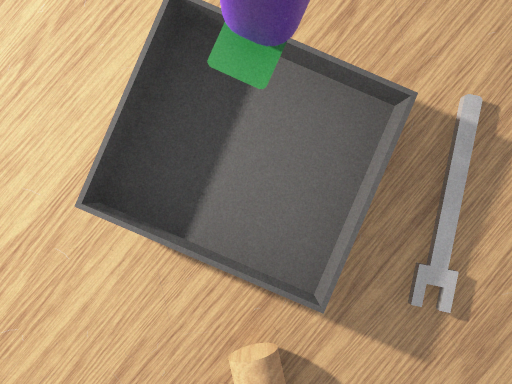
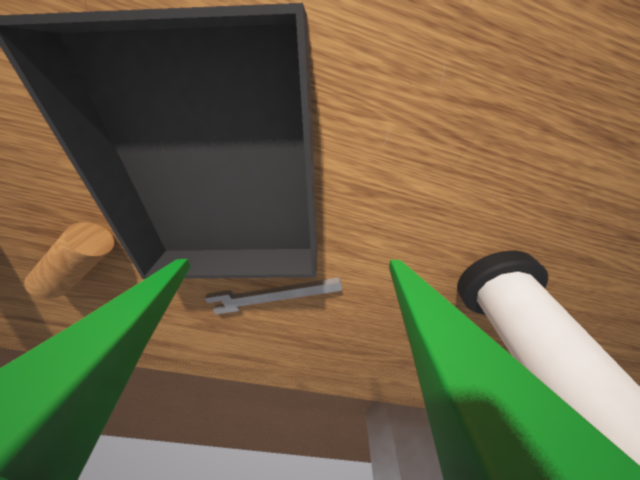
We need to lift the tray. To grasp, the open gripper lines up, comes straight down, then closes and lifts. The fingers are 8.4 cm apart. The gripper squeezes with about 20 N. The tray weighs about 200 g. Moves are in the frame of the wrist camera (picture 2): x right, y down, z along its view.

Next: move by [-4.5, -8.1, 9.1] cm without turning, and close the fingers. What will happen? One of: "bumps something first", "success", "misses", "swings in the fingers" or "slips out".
bumps something first

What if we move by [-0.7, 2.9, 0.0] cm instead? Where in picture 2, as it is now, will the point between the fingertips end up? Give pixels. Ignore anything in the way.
[272, 331]

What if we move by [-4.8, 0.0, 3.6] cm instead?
[211, 257]
